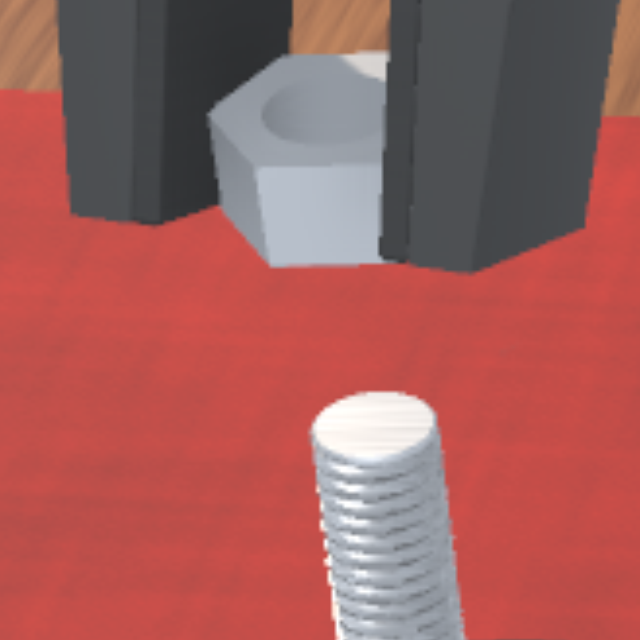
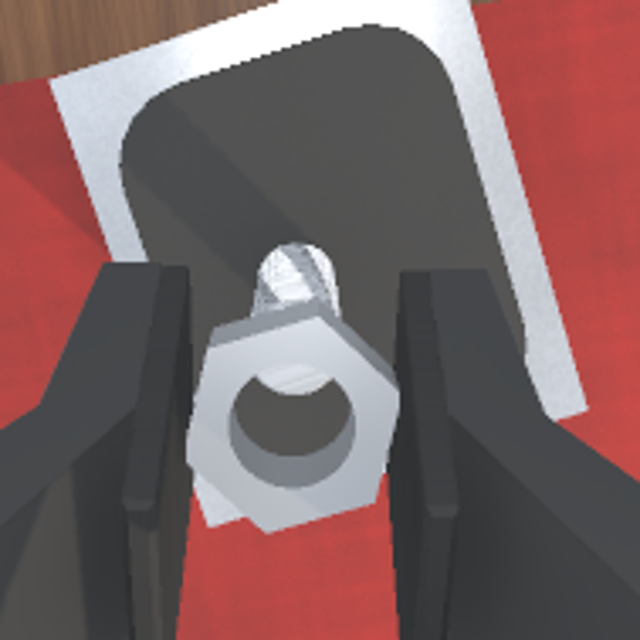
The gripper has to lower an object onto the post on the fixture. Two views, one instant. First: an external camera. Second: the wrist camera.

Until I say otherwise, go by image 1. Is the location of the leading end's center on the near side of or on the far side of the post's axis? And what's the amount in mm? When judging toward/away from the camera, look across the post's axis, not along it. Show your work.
Image 1: leading end at (346, 209), post at (373, 424)
Image 2: leading end at (292, 399), post at (294, 349)
Let g be the gap along the axis, d the offset away from image 1's camera, and s the offset to the right in image 1
s ≈ 0.0 mm
In image 1 it looks 15.9 mm out along the axis: 0.84 g + 0.54 d = 15.9
In image 2 it looks 4.3 mm out along the axis: 0.23 g + 0.85 d + 0.47 s = 4.3
Solving: g = 19.0 mm, d = -0.1 mm
Answer: 0.1 mm to the near side
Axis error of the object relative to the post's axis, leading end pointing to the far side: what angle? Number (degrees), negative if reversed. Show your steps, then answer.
Leading end at (346, 209)
10 mm back along its center line: (330, 90)
If it were straight, that would be at (331, 90)
The difference has a component of 0.6 px to the near side
At about 6.76 px/mm, that's 0.6 / 6.76 = 0.1 mm
Its rear end leans asin(0.1 / 10) = 1° that way, so its leading end points to the far side
Answer: 1
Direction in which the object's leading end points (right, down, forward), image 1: [0.05, 0.78, 0.62]
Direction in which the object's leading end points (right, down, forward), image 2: [0.01, -0.19, 0.98]
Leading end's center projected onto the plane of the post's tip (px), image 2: (294, 349)
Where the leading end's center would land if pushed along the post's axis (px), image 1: (374, 424)
